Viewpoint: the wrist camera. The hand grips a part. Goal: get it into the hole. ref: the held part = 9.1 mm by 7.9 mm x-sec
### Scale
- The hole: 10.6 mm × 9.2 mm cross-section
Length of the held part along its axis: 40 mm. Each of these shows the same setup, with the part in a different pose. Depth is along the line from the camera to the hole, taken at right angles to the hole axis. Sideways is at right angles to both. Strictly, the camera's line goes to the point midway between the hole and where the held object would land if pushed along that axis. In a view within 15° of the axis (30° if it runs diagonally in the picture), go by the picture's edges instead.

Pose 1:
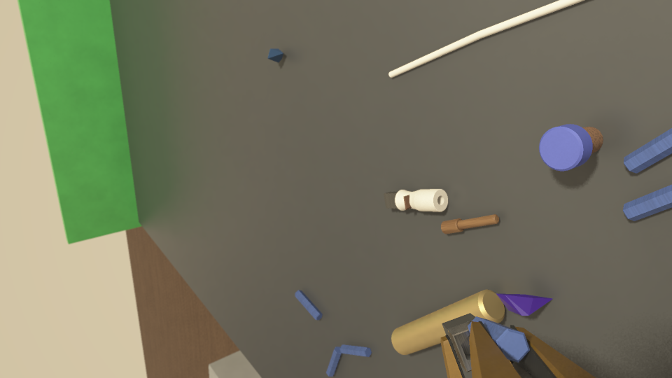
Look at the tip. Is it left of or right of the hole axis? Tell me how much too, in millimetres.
1.4 mm right
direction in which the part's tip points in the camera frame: [0.08, 0.18, 0.98]

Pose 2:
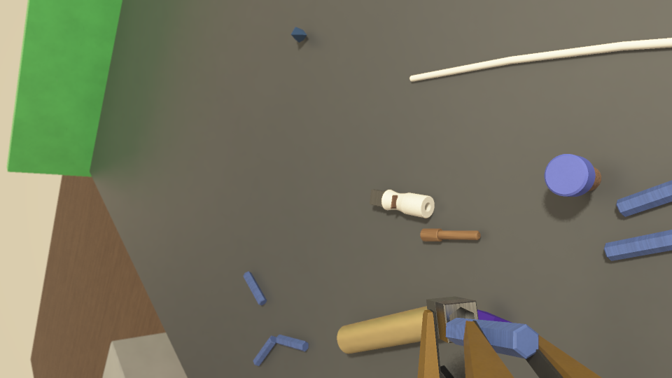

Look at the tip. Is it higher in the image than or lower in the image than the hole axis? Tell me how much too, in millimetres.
3.9 mm lower
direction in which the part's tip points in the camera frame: [-0.24, 0.22, 0.95]

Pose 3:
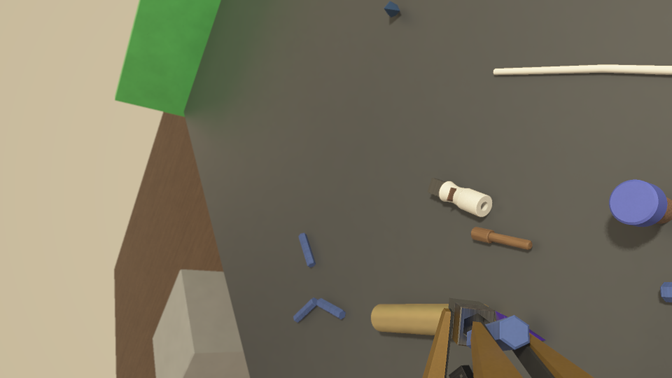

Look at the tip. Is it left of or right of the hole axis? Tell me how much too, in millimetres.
0.4 mm left
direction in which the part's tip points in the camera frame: [0.03, 0.36, 0.93]

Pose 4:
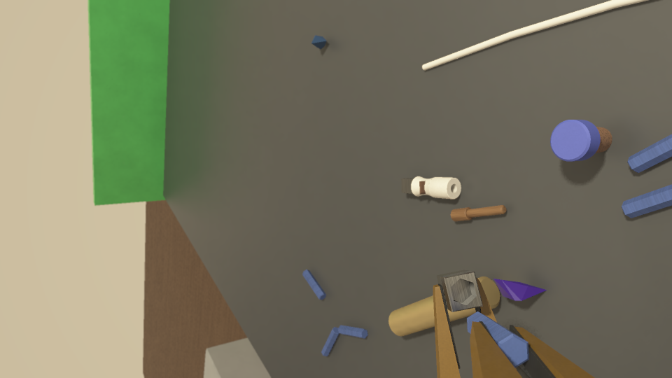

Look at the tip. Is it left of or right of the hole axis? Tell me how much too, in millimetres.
1.8 mm right
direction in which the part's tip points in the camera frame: [0.06, 0.11, 0.99]

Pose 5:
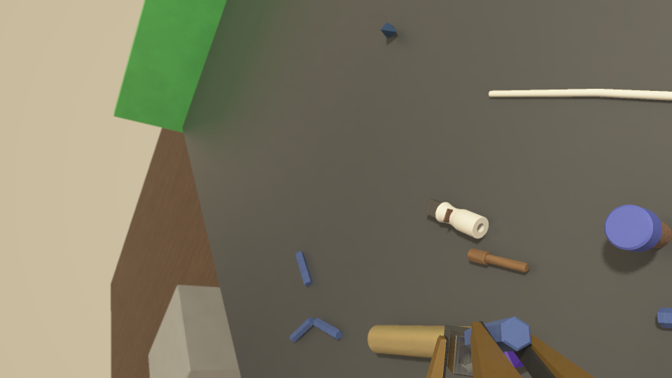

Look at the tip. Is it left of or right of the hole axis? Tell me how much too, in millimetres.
0.8 mm right
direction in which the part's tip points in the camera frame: [0.00, 0.34, 0.94]

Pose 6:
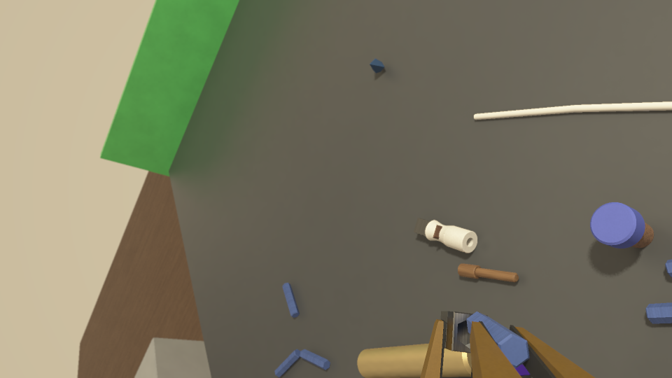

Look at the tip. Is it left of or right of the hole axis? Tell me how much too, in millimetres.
2.5 mm right
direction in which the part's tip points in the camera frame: [0.06, 0.11, 0.99]

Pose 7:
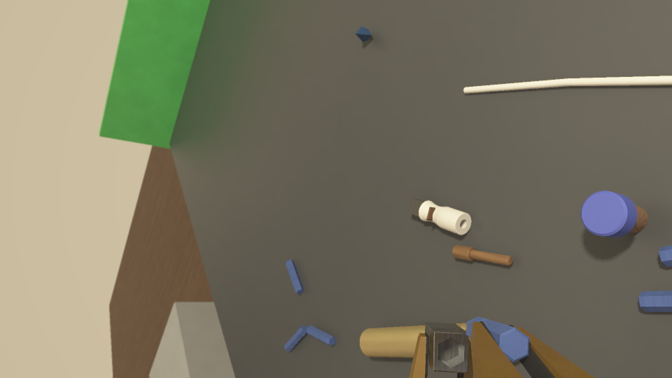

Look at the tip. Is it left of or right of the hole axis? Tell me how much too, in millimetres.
9.4 mm right
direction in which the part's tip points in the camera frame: [0.05, 0.19, 0.98]
